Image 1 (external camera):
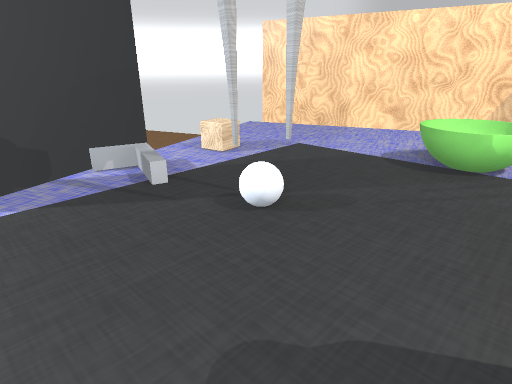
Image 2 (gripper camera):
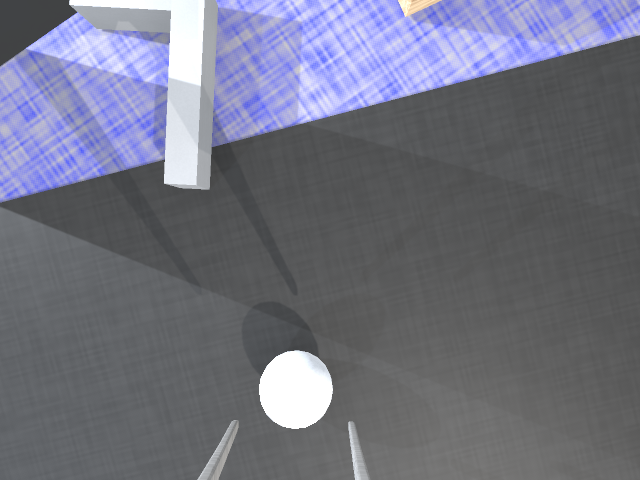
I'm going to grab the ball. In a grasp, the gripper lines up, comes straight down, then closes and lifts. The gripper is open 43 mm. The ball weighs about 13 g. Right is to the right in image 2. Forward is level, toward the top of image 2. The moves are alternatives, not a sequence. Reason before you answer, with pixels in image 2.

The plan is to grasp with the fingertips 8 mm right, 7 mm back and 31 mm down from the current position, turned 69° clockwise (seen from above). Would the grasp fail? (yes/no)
Open fingertips: (298, 363) and (331, 449)
Their height above the table: 19 mm
Way in: a finger hits the ball at (294, 372).
Answer: yes

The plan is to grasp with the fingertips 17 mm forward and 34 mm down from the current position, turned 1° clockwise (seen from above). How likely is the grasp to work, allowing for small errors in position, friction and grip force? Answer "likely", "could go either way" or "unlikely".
Open fingertips: (253, 353) and (344, 355)
Their height above the table: 15 mm
Way in: clear.
The fingers overlap it by 13 mm from their tips.
They only catch its edge, so the first finger pushes it aside.
Answer: unlikely

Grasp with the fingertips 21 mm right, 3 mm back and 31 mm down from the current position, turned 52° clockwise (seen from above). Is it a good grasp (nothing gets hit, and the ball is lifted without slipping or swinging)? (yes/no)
Open fingertips: (315, 361) and (371, 434)
Their height above the table: 19 mm
Way in: a finger hits the ball at (311, 367).
Answer: no

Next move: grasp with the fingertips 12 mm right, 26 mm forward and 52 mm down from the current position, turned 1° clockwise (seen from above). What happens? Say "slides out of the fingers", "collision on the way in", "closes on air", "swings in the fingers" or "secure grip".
Open fingertips: (281, 324) and (364, 326)
Their height above the table: -2 mm
Way in: a finger hits the table at (364, 325).
Answer: collision on the way in

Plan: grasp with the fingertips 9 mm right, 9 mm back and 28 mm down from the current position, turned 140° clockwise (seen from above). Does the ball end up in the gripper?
Open fingertips: (280, 444) and (352, 385)
Their height above the table: 22 mm
Way in: clear.
The fingers overlap it by 7 mm from their tips.
They only catch its edge, so the first finger pushes it aside.
Answer: No
